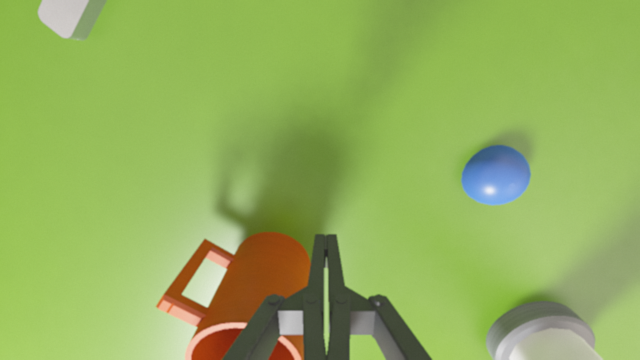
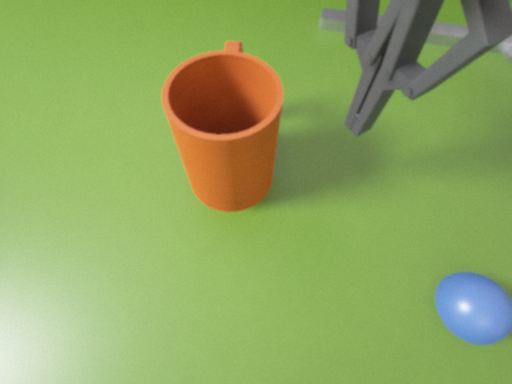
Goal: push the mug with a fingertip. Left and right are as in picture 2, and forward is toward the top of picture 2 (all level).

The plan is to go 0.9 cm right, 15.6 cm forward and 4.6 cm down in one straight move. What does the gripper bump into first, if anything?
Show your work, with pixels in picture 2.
Path of the gripper's tip: [357, 126] to [328, 35]
Height above the table: 6.9 cm to 2.3 cm
Nothing is in the way.
Answer: Nothing
